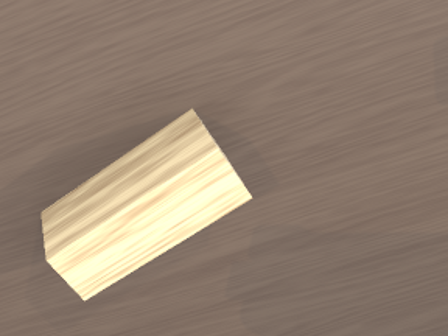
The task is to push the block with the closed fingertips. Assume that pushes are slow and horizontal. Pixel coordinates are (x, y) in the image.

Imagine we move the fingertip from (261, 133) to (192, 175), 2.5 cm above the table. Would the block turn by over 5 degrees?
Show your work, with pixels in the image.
In the image, it goes mostly left.
The center of mass is at (137, 205). Projected to the push's height, it's at (138, 209).
The push's line passes through the center of mass.
Pushing left, through the center of mass, slides it with almost no turn.
Answer: No
